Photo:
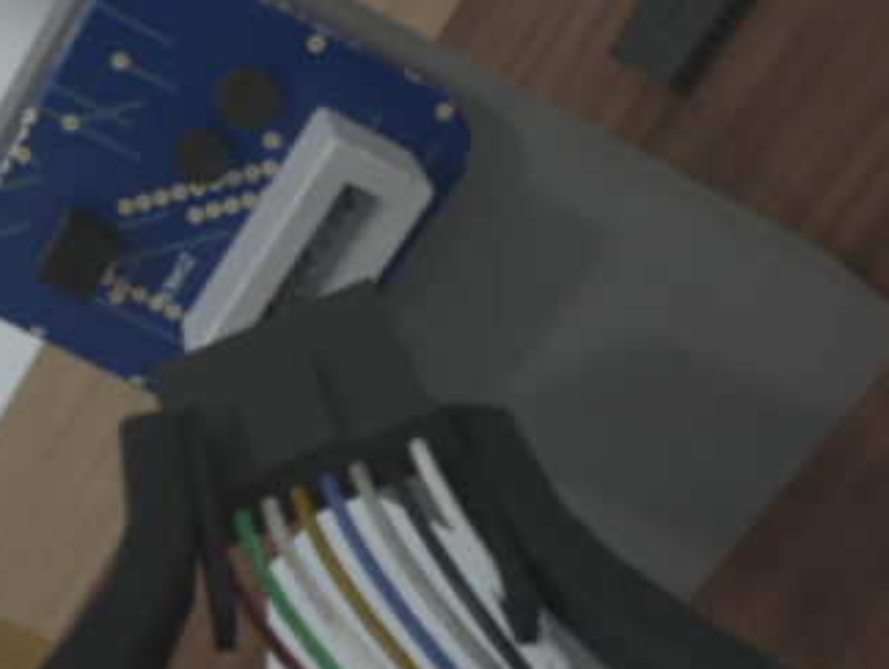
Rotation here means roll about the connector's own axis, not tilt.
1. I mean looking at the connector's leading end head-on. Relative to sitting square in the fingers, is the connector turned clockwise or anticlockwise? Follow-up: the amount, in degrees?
clockwise, 24°
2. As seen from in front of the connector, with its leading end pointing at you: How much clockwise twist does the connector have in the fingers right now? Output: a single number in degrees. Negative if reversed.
24
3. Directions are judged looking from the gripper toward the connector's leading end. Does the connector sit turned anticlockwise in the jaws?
yes
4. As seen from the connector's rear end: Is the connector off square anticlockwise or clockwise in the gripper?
anticlockwise
